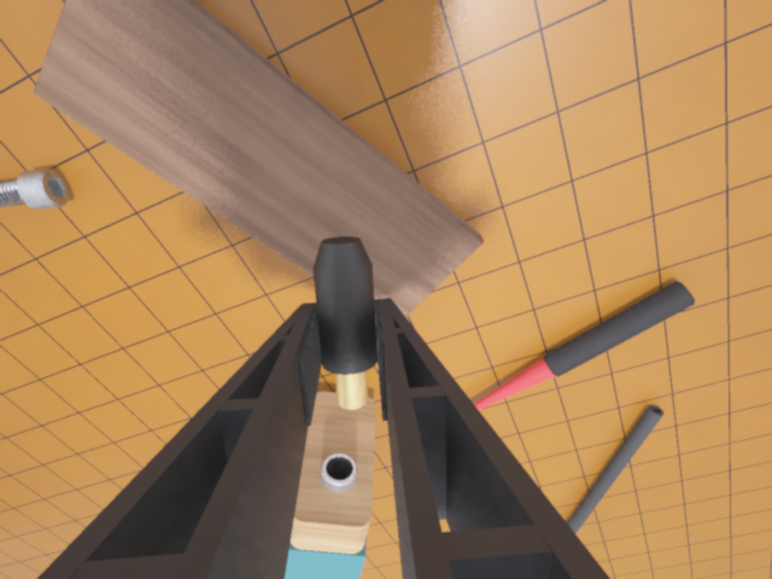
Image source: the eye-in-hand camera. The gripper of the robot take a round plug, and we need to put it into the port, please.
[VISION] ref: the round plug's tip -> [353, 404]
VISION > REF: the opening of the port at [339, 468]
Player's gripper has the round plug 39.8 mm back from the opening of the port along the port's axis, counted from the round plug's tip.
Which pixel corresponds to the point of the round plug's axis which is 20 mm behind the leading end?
[348, 342]
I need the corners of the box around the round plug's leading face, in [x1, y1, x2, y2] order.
[342, 398, 363, 410]
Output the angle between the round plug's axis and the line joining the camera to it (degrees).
59 degrees
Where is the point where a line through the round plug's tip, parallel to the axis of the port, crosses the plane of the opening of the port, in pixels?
[339, 483]
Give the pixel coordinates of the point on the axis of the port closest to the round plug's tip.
[352, 389]
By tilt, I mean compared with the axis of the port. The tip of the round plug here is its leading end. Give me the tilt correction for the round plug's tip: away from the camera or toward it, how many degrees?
Away from the camera, 15°
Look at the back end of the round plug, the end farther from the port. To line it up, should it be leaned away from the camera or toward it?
Toward it
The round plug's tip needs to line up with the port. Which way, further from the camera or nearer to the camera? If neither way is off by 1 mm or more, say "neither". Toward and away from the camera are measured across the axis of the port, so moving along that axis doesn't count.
Further
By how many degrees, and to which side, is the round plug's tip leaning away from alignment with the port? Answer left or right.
12 degrees, right
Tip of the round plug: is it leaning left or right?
Right.
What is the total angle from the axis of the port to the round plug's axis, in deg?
20 degrees
